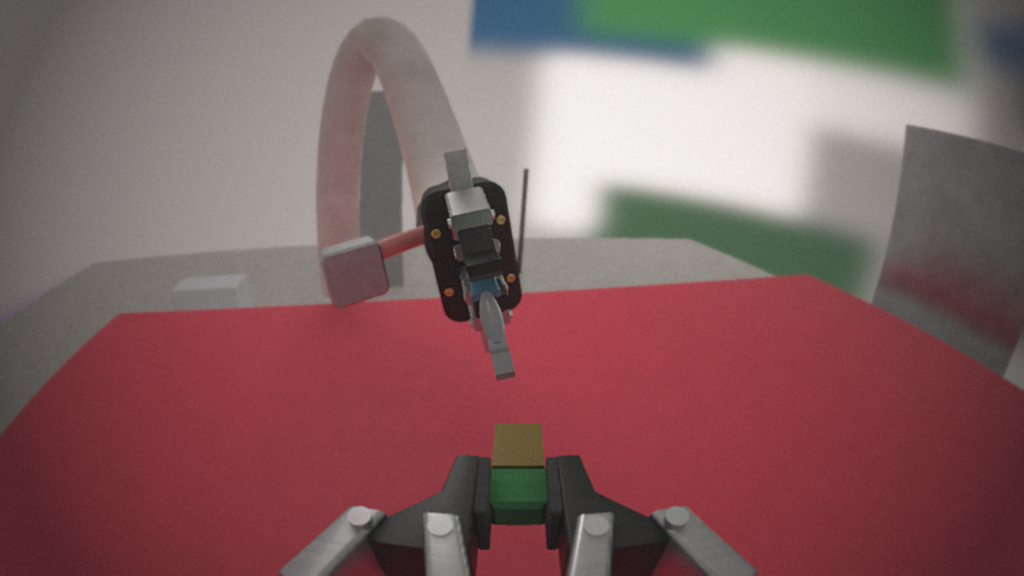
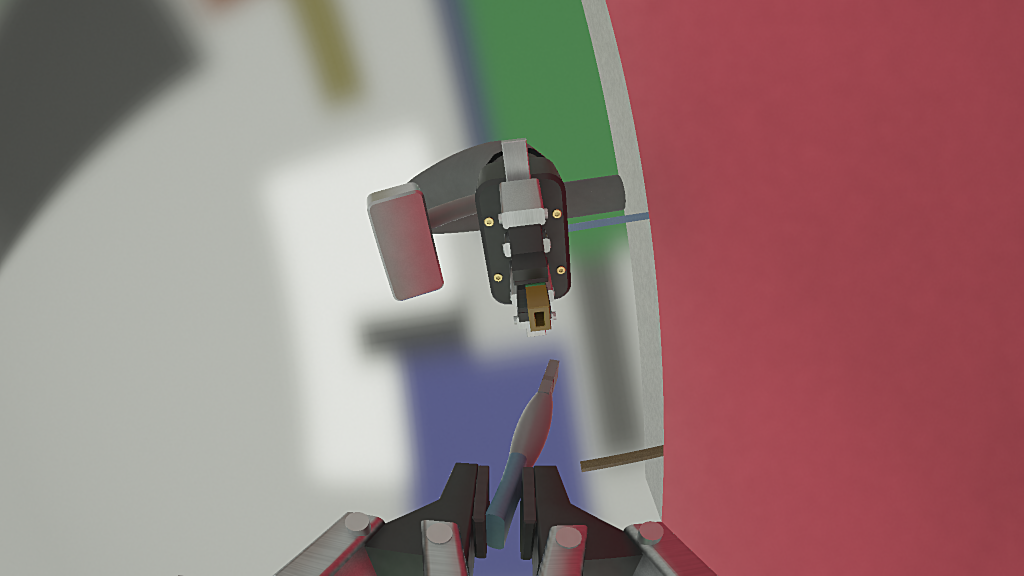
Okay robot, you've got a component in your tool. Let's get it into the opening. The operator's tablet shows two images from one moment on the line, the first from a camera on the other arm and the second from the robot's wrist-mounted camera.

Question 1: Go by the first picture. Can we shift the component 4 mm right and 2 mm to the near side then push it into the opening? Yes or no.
No. Swing the component's tail end 12 degrees right and 16 degrees to the far side, pivoting on its leading end. Turn it 7 degrees counterclockwise, as seen from its tail end. Then make that move, and slide it straight in.

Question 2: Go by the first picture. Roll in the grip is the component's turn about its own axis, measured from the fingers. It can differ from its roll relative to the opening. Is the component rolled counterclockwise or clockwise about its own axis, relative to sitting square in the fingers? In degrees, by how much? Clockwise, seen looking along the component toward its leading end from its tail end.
0 degrees
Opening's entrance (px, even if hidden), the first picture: (518, 434)
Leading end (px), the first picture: (505, 376)
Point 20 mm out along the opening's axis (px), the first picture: (518, 391)
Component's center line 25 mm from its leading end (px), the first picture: (493, 327)
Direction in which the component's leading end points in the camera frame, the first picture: [0.21, 0.57, -0.79]
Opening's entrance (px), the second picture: (539, 319)
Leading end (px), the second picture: (553, 368)
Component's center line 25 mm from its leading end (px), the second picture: (537, 416)
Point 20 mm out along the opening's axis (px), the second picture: (544, 353)
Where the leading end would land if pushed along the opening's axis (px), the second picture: (544, 310)
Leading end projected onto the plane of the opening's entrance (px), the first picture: (502, 440)
